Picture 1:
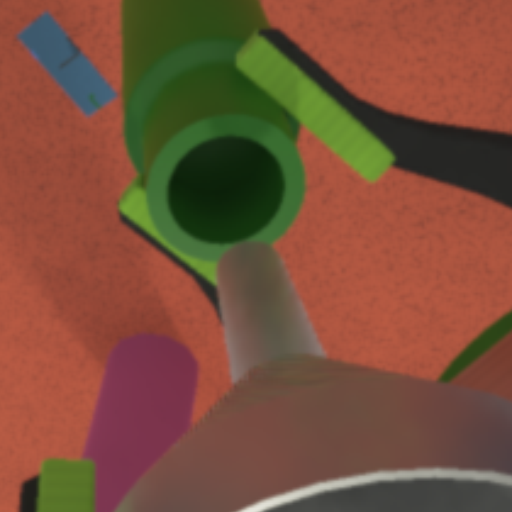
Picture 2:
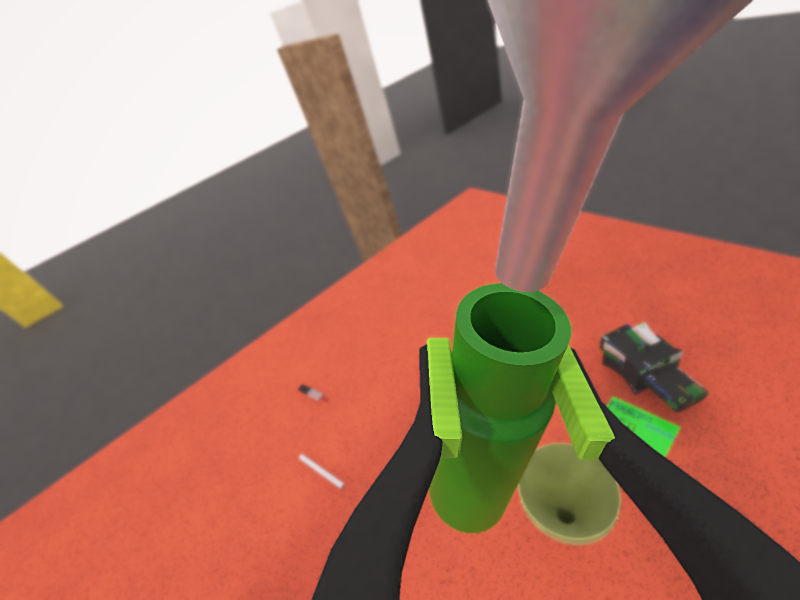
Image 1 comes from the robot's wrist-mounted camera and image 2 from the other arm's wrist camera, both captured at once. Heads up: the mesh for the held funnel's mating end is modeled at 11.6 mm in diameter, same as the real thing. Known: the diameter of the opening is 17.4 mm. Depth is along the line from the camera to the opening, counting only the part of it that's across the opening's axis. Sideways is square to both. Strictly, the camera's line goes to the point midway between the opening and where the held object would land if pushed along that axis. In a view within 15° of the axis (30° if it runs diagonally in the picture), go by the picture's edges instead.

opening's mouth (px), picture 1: [225, 192]
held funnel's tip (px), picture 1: [249, 270]
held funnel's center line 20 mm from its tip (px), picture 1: [274, 356]
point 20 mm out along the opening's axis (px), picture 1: [239, 259]
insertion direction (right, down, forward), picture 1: [0.03, -0.63, 0.78]
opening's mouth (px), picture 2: [512, 319]
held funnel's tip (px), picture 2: [522, 273]
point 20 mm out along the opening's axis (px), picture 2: [533, 239]
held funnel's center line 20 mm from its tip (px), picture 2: [556, 160]
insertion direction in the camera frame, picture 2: [0.02, 0.71, 0.71]
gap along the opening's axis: 16.0 mm
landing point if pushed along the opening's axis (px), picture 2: [506, 334]
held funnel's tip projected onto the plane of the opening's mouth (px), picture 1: [237, 216]
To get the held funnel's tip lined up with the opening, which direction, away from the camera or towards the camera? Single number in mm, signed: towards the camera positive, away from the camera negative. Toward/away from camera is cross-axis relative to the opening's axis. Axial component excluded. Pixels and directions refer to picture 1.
4.4
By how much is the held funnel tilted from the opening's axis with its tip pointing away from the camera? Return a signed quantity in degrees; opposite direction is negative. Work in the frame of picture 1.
-1
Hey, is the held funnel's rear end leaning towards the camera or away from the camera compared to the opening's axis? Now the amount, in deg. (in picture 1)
1 deg away
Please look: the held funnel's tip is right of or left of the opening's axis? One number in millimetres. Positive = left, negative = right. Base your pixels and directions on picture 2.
0.4
